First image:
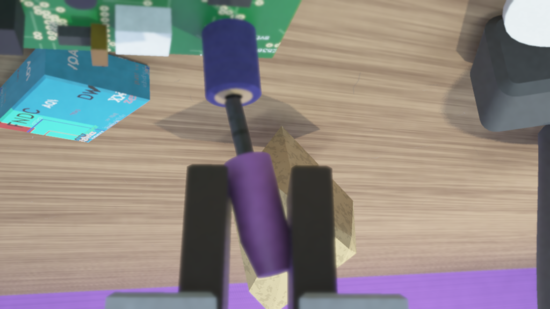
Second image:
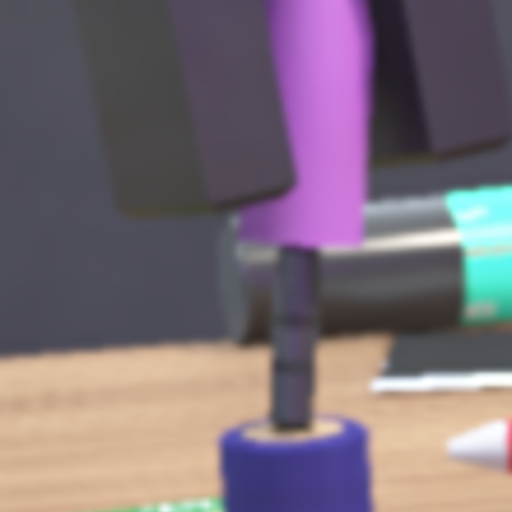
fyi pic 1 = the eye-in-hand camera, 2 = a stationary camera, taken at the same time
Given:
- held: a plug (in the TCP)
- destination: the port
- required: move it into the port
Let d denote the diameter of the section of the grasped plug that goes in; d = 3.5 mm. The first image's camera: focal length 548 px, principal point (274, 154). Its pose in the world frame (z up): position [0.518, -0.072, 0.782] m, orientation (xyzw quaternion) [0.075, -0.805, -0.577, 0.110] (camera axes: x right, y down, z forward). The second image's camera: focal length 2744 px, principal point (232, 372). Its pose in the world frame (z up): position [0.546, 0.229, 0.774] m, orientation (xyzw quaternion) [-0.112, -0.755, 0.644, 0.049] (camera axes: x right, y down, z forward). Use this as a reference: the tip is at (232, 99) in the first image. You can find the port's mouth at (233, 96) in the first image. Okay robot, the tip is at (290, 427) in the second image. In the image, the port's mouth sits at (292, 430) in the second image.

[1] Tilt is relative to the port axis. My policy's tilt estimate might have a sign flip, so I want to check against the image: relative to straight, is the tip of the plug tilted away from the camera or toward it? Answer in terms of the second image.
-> The tip is tilted toward the camera.
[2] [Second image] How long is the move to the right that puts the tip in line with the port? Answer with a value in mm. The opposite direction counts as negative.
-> 0.1
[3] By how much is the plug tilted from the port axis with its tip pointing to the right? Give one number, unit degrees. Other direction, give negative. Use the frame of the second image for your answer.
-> -7
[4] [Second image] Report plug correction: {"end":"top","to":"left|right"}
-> {"end":"top","to":"left"}
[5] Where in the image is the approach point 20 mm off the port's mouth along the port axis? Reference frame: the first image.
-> (240, 190)
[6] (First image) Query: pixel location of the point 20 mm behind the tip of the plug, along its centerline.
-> (253, 189)
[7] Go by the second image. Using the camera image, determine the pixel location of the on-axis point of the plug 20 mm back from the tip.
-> (303, 164)
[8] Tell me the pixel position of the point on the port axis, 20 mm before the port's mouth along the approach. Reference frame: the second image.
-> (275, 169)
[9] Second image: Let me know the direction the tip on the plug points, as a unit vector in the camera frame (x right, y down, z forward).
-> [-0.05, 1.00, 0.07]
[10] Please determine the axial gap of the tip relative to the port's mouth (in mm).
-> 0.3
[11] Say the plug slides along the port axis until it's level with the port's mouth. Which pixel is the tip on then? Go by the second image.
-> (291, 431)
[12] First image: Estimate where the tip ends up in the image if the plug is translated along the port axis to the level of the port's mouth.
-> (232, 97)
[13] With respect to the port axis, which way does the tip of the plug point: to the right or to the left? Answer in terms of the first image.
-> Left
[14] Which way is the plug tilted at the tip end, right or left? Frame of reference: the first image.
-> Left
